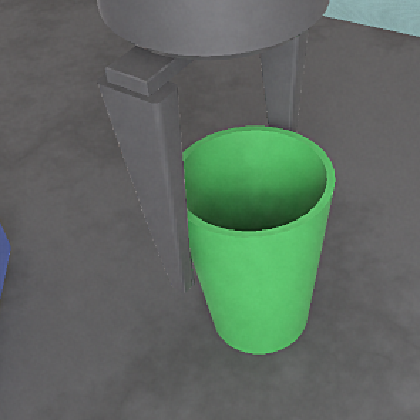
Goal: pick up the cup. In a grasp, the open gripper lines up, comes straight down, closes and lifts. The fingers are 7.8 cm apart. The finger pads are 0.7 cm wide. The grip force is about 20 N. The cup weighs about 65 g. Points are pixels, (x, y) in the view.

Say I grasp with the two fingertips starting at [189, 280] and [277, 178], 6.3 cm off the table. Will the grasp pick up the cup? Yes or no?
Yes
